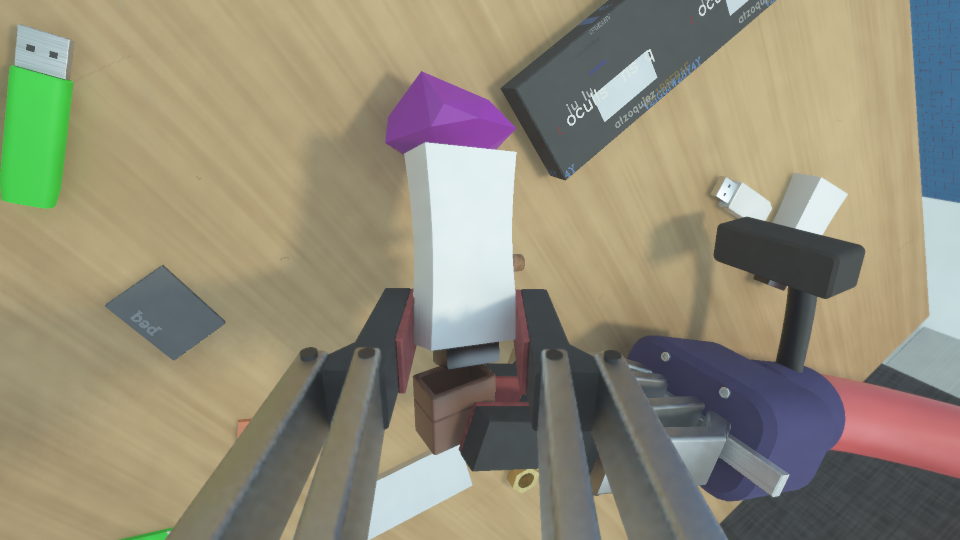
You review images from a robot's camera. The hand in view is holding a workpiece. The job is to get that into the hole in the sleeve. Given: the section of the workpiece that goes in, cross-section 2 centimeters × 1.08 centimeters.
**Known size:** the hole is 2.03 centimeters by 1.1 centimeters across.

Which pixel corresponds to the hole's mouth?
(454, 375)
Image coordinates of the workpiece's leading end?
(466, 362)
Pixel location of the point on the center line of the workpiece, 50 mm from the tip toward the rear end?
(462, 215)
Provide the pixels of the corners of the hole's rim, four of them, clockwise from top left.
(420, 376), (471, 358), (488, 373), (435, 393)
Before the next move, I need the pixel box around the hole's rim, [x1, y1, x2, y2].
[420, 358, 488, 393]
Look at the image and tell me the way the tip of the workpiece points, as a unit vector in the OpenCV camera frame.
[0.03, 1.00, 0.02]
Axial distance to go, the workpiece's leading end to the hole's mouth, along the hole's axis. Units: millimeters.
3.4 mm
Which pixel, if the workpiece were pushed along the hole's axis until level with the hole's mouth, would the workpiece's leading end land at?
(466, 370)
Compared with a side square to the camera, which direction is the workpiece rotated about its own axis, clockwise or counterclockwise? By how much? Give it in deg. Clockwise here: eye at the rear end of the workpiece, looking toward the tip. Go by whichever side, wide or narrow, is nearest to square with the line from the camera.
Counterclockwise, 29 degrees
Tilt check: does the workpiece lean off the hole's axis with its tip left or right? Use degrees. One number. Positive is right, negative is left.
1
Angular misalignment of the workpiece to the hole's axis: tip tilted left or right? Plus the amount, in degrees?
Right, 1 degree
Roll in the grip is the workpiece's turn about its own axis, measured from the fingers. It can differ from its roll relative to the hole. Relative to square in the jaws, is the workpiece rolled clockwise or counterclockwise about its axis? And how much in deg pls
Counterclockwise, 31 degrees
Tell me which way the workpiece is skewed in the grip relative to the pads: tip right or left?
Right
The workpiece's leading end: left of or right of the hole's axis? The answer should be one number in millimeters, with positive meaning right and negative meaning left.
4.1
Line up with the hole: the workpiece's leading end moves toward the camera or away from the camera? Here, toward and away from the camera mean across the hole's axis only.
Toward
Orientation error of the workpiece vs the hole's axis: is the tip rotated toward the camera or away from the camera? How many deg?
Toward, 22 degrees
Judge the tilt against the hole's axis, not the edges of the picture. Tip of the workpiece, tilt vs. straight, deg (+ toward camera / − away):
22°
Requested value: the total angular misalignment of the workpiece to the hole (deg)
22 degrees
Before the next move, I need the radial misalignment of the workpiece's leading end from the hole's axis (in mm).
4.8 mm
